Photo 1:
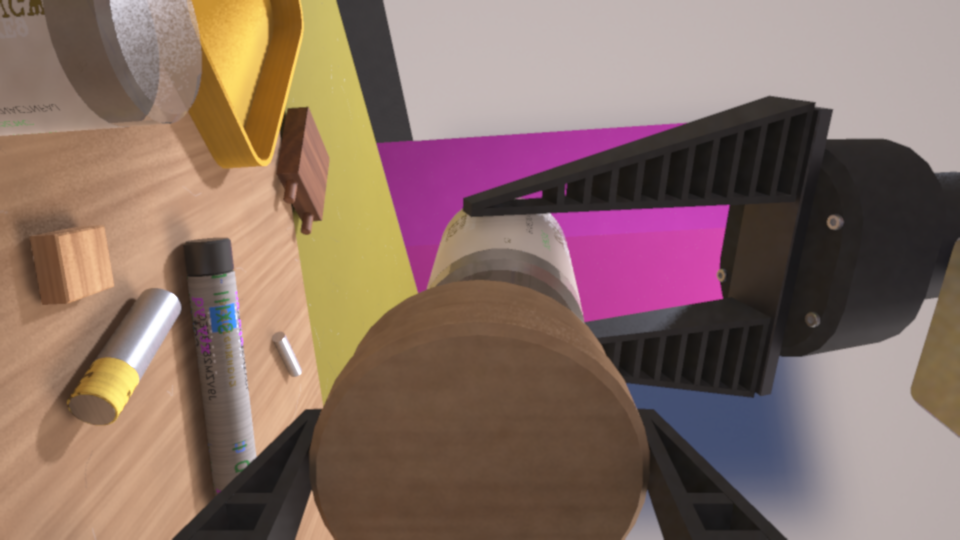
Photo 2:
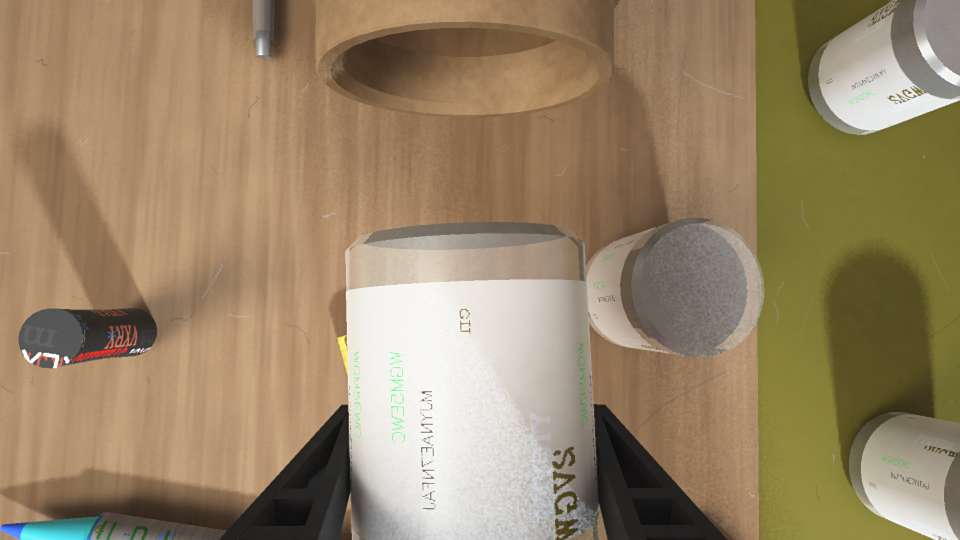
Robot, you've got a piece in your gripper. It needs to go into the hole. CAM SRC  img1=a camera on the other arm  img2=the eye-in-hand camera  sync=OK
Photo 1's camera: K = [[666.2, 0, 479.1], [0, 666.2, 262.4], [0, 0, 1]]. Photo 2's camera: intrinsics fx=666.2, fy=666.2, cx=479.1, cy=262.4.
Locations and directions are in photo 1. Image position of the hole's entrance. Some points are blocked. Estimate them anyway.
(479, 406)

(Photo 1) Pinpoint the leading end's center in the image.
(500, 341)

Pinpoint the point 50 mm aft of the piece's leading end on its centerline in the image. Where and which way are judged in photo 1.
(503, 264)

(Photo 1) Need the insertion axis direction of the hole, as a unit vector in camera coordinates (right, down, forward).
[0.00, 0.33, -0.94]

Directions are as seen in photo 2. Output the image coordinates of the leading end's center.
(465, 238)

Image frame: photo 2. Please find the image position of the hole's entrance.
(465, 80)

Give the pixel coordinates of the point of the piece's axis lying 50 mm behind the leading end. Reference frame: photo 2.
(476, 529)

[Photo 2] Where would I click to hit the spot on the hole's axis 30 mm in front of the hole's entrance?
(465, 240)

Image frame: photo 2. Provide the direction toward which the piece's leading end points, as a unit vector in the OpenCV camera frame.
[-0.04, -1.00, 0.09]

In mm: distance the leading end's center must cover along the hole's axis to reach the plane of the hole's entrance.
29.9 mm

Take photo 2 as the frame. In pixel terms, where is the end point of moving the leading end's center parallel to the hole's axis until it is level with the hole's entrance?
(465, 70)

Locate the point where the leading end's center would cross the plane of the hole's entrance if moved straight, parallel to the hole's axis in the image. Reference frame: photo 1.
(505, 407)

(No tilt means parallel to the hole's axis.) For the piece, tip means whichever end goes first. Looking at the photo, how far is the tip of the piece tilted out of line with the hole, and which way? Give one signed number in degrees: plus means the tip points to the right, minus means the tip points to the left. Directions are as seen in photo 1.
-3°

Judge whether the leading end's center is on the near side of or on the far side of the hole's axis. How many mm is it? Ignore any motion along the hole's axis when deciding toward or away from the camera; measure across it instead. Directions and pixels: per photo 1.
far side, 0.4 mm

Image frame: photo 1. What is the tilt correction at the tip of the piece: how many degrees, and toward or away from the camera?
2° toward the camera
